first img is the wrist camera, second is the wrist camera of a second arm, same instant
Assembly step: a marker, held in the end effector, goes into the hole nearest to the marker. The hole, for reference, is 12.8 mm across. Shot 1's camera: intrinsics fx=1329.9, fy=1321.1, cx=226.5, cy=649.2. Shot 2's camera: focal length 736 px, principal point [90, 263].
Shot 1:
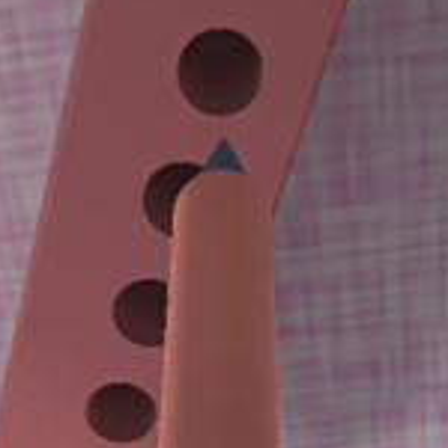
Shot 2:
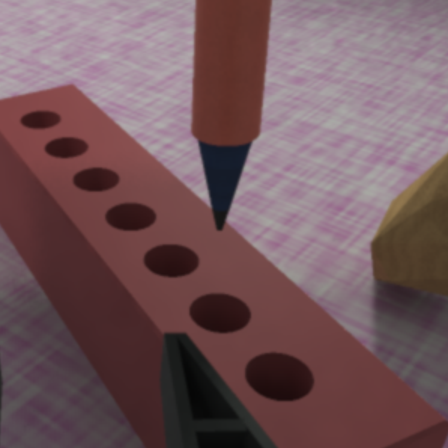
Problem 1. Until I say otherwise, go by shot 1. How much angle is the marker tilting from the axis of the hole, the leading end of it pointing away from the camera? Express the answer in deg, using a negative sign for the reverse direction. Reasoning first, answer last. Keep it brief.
If it were straight, the marker would be seen about 22° from end-on
It's seen about 25° from end-on
Its back end leans 25 - 22 = 3° further from the camera, so its leading end points nearer to the camera
Answer: -3
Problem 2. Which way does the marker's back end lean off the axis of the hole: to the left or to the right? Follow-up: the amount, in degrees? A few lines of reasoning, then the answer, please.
Leading end at [223, 141]
50 mm back along its center line: [220, 349]
If it were straight, that would be at [233, 328]
The difference has a component of 13.5 px to the left
At about 9.14 px/mm, that's 13.5 / 9.14 = 1.5 mm
Its back end leans asin(1.5 / 50) = 2° that way, so its leading end points to the right
Answer: Left, 2°
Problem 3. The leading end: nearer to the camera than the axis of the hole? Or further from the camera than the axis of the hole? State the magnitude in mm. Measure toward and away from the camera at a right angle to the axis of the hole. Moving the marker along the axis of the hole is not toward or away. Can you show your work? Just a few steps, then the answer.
Shot 1: leading end at [223, 141], hole at [220, 73]
Shot 2: leading end at [219, 229], hole at [219, 312]
Let g be the gap along the axis, d the offset away from shot 1's camera, and s the offset to the right in shot 1
s ≈ 0.0 mm
In shot 1 it looks 8.7 mm out along the axis: 0.34 g + 0.94 d = 8.7
In shot 2 it looks 15.9 mm out along the axis: 0.76 g + 0.36 d - 0.53 s = 15.9
Solving: g = 20.0 mm, d = 2.0 mm
Answer: Further, 2.0 mm
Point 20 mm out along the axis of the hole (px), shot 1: [223, 127]
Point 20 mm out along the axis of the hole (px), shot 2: [227, 233]
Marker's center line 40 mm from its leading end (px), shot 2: [232, 19]
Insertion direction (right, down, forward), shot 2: [0.03, 0.80, 0.60]
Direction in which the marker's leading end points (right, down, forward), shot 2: [0.04, 0.83, 0.55]
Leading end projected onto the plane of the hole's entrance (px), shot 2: [212, 308]
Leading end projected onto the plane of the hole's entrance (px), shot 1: [220, 87]
